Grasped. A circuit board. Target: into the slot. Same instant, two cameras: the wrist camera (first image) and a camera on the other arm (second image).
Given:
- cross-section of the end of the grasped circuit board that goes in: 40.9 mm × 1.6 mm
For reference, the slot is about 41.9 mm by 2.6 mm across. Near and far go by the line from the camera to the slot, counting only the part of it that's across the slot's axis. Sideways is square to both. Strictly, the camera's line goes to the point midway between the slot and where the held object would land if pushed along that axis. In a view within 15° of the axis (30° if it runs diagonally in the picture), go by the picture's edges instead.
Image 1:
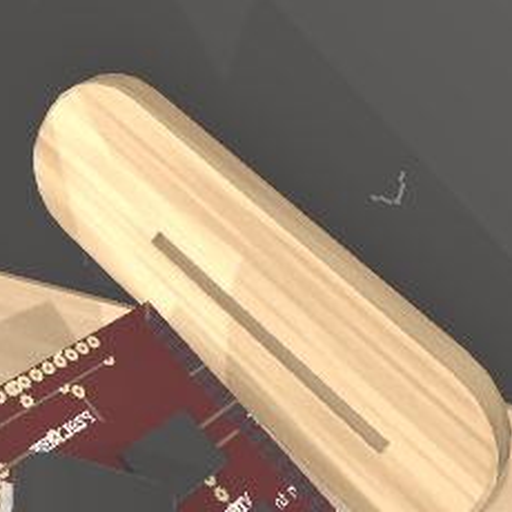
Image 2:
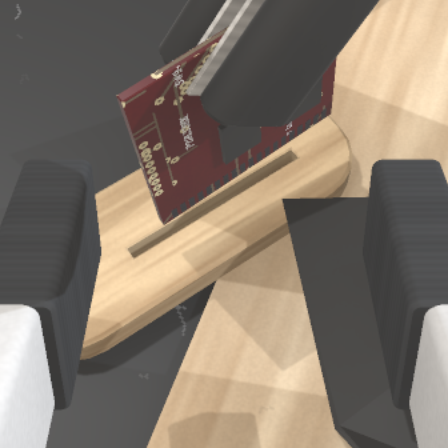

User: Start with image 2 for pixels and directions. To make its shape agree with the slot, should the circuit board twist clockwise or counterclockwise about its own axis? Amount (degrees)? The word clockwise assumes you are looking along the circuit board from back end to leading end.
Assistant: 0 degrees

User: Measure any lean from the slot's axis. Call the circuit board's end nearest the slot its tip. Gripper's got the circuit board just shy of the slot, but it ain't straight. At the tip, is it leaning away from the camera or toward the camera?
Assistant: Away

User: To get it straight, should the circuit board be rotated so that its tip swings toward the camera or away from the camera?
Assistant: Toward the camera

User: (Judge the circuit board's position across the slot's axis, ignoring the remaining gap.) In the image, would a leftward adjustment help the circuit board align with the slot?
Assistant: Yes

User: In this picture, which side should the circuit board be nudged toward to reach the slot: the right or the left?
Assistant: It should be nudged toward the left.

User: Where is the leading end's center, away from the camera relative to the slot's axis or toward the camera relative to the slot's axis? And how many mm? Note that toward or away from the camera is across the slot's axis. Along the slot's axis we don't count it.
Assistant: Away, 2 mm

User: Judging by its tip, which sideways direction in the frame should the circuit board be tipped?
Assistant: Left

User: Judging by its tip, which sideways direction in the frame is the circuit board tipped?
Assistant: Right

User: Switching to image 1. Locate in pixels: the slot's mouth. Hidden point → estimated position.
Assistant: (260,336)

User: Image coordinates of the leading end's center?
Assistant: (250,419)

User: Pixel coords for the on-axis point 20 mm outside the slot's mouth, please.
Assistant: (193,402)

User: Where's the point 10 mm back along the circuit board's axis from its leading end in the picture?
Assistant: (208,452)

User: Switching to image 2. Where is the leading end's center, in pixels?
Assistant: (247,165)

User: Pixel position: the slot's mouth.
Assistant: (215,201)

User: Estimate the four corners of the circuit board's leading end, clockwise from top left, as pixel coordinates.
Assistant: (160,219), (325,109), (330,114), (164,225)

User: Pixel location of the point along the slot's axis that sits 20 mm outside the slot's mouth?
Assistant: (214,149)

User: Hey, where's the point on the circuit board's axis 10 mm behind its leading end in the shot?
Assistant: (245,141)

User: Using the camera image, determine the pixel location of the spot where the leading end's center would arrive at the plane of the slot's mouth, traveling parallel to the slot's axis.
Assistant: (245,194)

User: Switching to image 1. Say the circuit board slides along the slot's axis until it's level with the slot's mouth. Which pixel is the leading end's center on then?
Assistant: (286,379)
